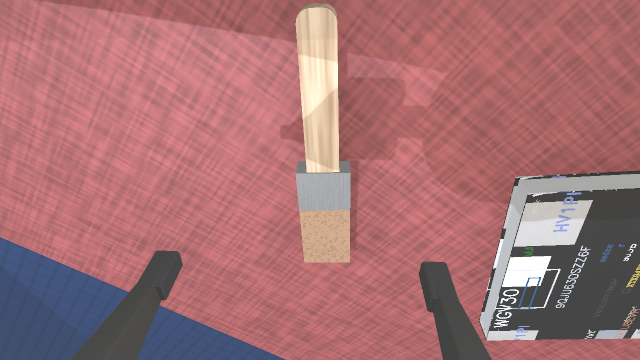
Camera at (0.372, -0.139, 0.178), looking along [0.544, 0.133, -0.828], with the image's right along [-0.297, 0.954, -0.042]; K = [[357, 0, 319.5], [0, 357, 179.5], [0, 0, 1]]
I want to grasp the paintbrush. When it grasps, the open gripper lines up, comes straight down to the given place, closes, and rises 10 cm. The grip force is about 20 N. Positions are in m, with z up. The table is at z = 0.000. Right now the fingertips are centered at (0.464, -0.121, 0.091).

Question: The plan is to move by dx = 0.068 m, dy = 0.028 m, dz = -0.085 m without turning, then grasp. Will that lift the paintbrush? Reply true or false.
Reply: true

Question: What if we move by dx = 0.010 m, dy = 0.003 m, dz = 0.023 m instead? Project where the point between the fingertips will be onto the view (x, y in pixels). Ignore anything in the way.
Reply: (293, 343)

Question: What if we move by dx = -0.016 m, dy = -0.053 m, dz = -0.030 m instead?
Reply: (181, 139)

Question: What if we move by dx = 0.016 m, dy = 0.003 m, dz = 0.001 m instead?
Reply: (296, 296)
